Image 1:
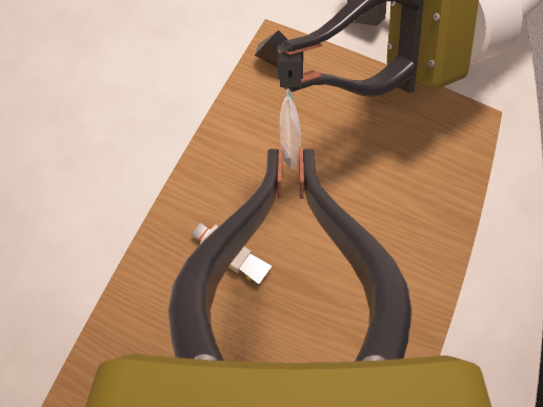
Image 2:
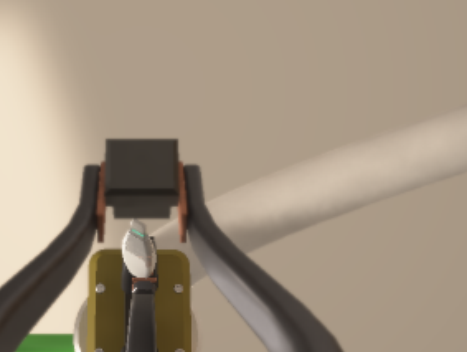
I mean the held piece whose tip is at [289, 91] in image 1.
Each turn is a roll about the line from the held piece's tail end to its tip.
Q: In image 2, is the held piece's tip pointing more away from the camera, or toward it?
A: Toward
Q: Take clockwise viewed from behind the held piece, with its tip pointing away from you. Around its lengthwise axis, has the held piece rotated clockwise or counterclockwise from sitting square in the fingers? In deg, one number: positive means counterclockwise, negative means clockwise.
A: 32
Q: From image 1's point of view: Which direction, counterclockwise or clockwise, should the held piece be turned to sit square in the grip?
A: Clockwise
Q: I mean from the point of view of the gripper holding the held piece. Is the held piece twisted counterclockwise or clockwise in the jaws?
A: Counterclockwise
